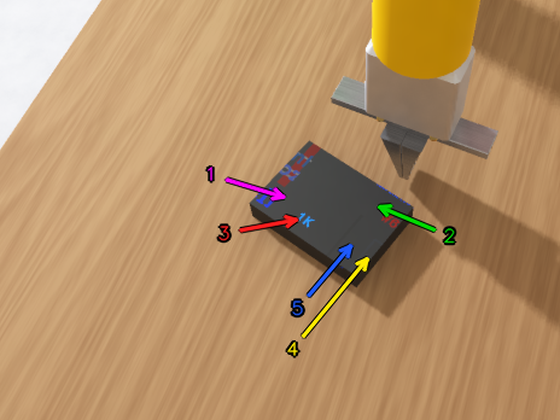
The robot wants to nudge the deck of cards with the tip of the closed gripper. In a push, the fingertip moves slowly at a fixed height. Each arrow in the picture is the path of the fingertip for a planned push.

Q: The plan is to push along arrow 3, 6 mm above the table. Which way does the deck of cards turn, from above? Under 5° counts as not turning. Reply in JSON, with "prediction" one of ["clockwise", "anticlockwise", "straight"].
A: {"prediction": "clockwise"}
